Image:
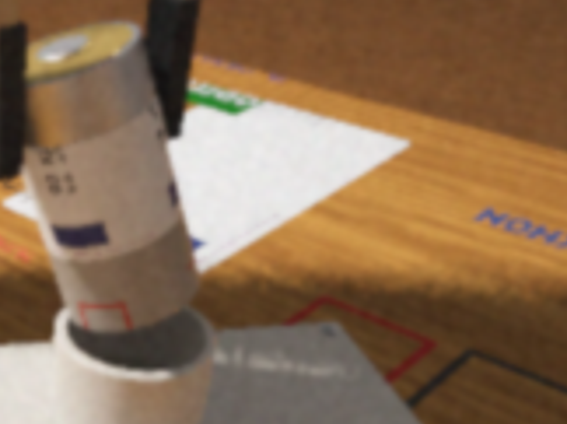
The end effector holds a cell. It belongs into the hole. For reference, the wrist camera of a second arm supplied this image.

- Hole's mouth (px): [136, 330]
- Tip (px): [133, 293]
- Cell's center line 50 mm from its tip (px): [77, 101]
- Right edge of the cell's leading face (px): [201, 281]
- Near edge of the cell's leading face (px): [129, 331]
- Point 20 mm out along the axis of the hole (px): [145, 258]
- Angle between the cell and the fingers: 20°
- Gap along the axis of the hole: 6.6 mm
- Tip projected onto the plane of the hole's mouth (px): [130, 316]

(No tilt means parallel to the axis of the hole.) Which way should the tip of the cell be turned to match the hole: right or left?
Left

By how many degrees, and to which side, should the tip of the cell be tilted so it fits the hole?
20° to the left

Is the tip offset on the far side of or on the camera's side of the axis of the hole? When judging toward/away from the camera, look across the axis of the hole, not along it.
Far side

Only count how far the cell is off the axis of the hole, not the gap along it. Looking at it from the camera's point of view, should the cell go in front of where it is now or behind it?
front
